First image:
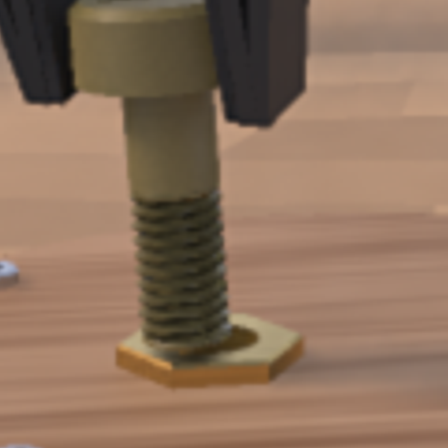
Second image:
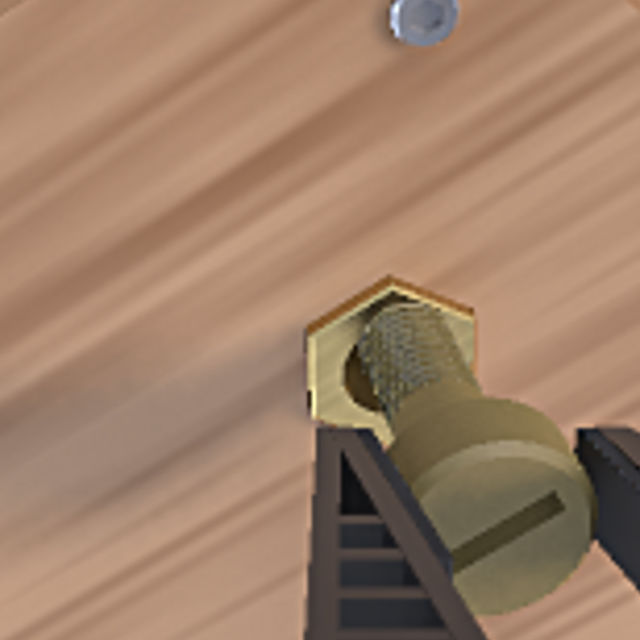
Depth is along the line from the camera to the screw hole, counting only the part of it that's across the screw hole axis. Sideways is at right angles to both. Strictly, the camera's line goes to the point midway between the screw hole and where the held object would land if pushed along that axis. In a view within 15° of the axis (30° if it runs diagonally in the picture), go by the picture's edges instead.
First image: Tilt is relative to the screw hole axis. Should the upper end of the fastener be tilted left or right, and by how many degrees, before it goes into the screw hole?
Right, 2.7 degrees
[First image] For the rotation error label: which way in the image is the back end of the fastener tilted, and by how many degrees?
Left, 2.7°
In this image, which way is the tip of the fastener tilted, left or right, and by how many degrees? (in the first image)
Right, 2.7 degrees
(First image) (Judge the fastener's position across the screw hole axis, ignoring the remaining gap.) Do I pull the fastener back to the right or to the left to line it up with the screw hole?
right
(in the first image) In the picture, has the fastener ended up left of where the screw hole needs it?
Yes
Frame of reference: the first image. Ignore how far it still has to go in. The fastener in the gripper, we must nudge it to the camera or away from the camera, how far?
Away from the camera, 4 mm.
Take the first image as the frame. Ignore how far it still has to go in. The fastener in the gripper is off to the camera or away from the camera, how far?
To the camera, 4 mm.
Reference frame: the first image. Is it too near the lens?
Yes
